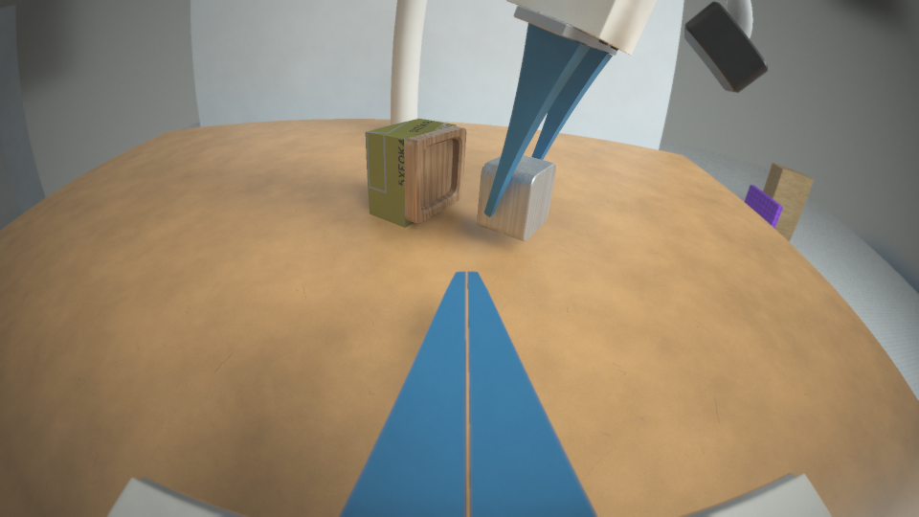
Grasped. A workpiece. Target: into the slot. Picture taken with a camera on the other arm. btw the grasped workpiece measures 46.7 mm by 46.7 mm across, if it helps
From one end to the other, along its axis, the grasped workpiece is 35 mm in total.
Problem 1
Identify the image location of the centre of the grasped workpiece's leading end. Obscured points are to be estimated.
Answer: [494, 187]
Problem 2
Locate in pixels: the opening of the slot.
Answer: [442, 173]
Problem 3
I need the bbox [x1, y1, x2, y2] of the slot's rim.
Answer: [422, 136, 461, 214]
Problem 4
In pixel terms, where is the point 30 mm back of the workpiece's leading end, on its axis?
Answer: [533, 199]
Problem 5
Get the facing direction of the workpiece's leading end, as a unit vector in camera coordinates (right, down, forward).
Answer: [-0.84, -0.33, 0.43]
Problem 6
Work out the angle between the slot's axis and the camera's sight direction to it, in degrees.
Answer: 58°
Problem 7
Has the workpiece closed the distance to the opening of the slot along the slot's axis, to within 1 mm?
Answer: No
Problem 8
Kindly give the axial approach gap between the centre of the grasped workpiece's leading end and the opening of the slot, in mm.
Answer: 45 mm
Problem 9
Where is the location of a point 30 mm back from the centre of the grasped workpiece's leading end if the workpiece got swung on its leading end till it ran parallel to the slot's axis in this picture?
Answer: [533, 199]
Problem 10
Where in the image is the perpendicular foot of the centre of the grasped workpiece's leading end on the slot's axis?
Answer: [494, 188]
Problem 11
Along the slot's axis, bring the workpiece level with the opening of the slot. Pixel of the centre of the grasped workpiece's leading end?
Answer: [443, 173]
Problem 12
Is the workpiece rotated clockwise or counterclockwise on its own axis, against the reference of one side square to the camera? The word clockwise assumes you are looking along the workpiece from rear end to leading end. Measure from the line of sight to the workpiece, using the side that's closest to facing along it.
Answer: Counterclockwise
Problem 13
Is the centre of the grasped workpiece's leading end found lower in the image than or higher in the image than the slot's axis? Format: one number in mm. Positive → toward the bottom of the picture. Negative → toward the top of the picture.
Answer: -1
